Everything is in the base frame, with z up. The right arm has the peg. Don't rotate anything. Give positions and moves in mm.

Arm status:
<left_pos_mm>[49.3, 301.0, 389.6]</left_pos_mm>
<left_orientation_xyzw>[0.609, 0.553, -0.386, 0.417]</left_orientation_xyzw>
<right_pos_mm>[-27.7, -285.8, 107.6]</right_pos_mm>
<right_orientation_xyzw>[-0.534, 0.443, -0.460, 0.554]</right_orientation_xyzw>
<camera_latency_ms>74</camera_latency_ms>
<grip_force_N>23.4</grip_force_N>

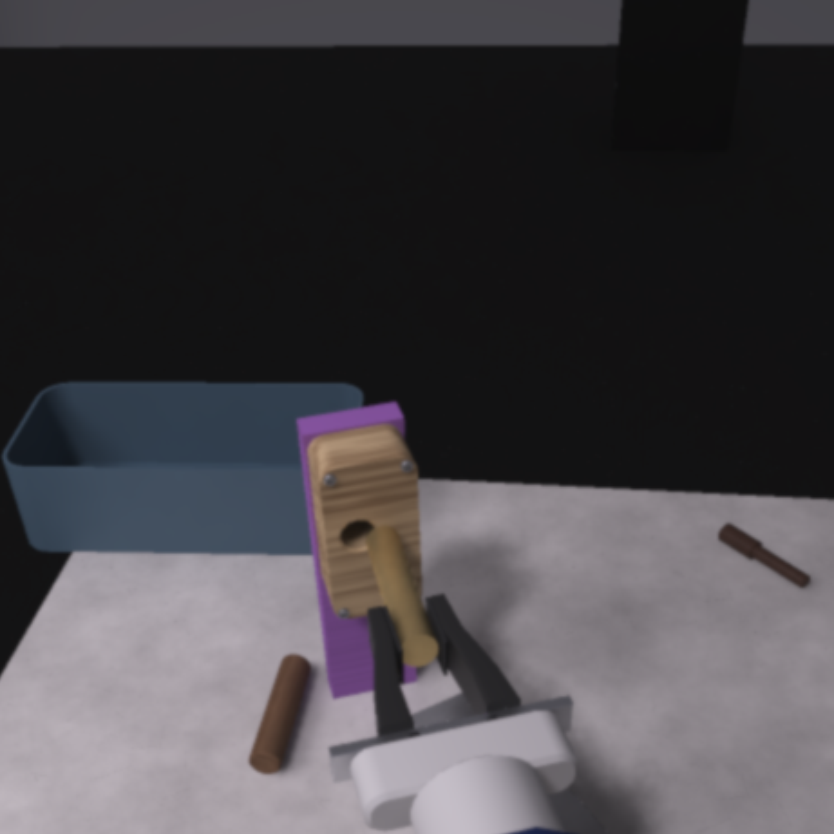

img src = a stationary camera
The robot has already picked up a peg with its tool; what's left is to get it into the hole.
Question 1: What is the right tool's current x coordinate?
-27.7
